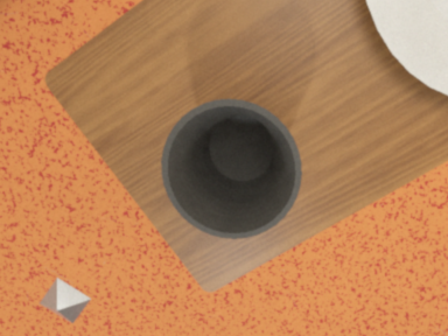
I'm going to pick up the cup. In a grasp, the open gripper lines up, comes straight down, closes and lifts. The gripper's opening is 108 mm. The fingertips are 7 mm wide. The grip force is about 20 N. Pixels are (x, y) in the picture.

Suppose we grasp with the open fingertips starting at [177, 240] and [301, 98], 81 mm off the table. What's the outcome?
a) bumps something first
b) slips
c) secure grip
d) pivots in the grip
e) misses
c
